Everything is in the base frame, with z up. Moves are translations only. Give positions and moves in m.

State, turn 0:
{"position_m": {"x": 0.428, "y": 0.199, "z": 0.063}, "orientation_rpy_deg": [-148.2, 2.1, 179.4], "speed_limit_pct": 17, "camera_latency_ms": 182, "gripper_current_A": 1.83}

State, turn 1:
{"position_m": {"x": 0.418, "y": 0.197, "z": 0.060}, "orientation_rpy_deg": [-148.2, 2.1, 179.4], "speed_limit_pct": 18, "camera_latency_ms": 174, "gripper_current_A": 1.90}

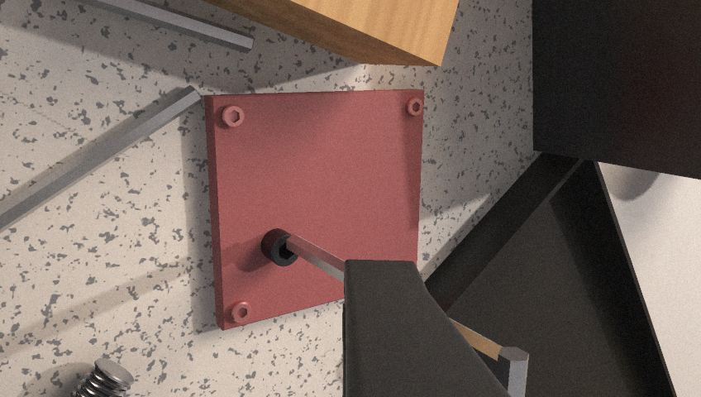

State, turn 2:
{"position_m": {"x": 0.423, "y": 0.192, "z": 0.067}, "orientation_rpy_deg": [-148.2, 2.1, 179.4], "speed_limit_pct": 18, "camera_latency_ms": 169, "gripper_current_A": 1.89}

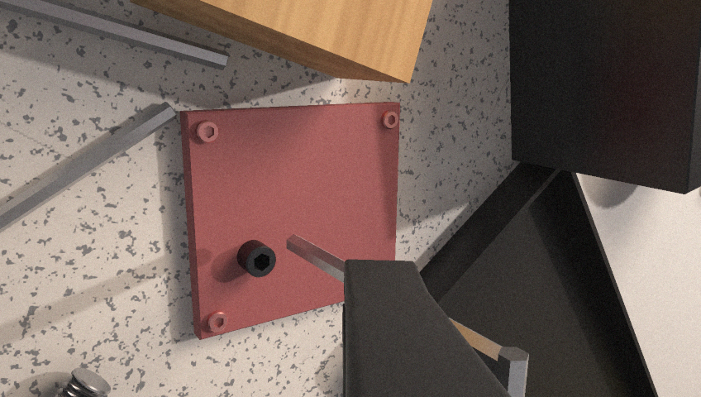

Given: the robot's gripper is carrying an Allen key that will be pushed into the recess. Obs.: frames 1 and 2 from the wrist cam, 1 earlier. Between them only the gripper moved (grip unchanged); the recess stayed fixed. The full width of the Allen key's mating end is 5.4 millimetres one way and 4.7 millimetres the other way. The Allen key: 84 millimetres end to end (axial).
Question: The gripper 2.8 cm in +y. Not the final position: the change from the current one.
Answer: {"x": 0.000, "y": 0.028, "z": 0.000}
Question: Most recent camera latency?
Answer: 169 ms
